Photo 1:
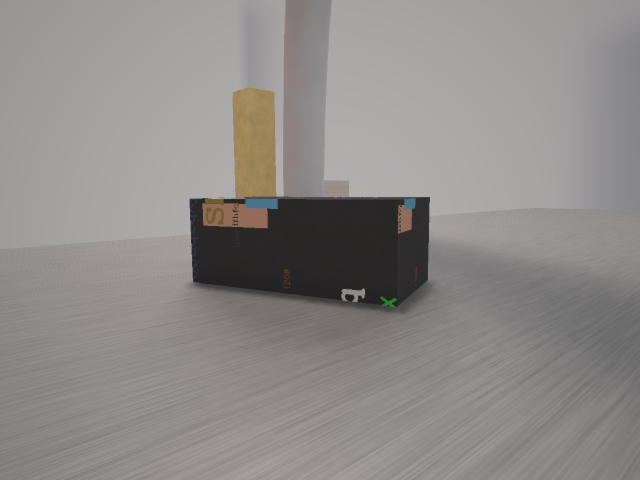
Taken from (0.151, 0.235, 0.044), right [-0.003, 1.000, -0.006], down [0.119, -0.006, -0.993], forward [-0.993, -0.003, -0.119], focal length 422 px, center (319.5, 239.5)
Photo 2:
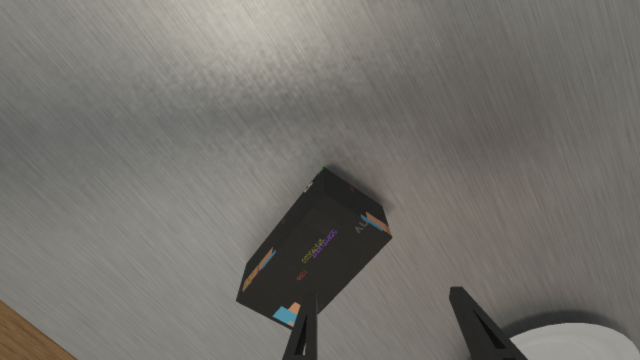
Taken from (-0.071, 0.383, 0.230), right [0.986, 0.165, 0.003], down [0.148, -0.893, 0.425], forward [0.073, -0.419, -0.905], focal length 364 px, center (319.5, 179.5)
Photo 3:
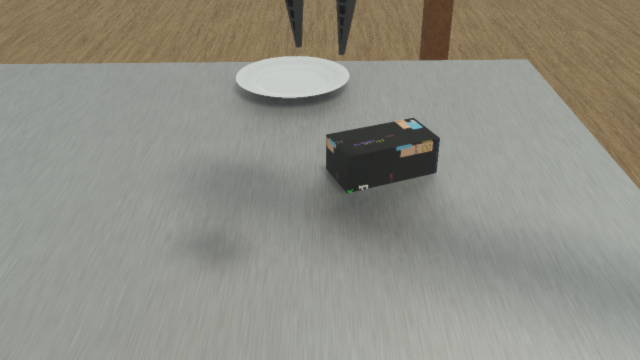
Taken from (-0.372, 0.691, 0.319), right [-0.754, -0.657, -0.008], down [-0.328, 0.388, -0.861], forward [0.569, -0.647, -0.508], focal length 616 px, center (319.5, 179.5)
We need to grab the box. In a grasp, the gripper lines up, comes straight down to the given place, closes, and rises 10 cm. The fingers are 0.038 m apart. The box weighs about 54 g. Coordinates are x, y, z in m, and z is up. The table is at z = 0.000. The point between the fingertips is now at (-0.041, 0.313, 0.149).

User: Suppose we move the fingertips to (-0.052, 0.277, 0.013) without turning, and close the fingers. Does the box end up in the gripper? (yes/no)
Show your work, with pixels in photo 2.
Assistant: Open fingertips: (292, 189) and (350, 187)
Their height above the table: 0.013 m
Way in: a finger hits the box at (353, 212).
Answer: no

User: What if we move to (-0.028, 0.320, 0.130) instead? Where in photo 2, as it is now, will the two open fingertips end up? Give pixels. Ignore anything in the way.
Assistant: (359, 242) and (475, 238)

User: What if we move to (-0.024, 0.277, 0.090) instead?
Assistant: (341, 268) and (420, 266)

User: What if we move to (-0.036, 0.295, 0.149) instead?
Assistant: (323, 343) and (446, 339)

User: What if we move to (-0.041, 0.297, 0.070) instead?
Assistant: (312, 207) and (388, 205)

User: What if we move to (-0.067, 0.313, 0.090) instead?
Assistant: (259, 190) and (347, 187)

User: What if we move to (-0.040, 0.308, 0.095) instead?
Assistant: (319, 216) and (408, 213)

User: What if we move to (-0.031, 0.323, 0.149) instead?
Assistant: (360, 274) and (497, 269)

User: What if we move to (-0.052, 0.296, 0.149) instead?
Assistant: (273, 335) and (398, 331)
